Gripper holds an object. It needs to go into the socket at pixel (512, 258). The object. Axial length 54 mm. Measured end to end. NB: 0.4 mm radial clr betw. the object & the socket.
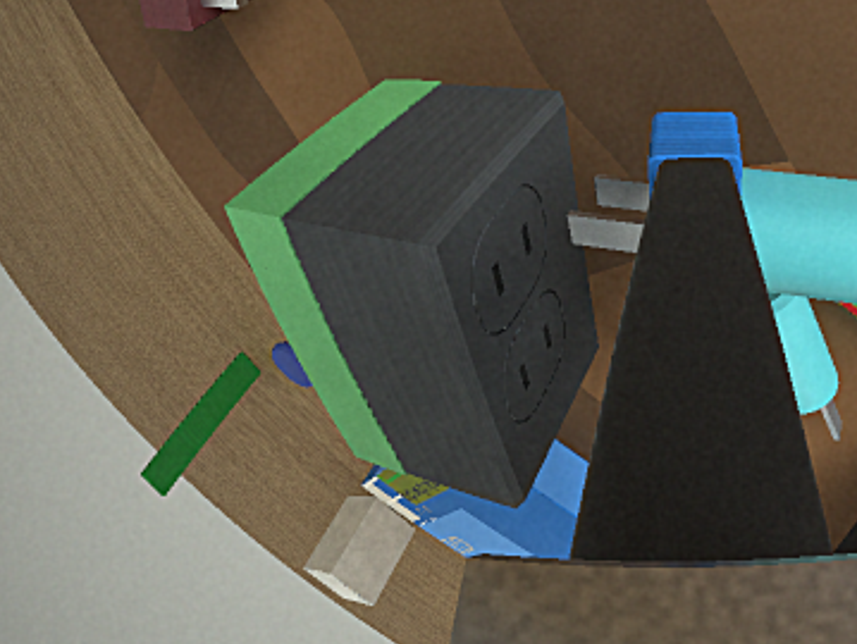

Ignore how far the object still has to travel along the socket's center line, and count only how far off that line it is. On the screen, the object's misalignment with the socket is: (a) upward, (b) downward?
(a) upward
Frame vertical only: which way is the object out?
Toward the top
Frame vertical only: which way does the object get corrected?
Toward the bottom
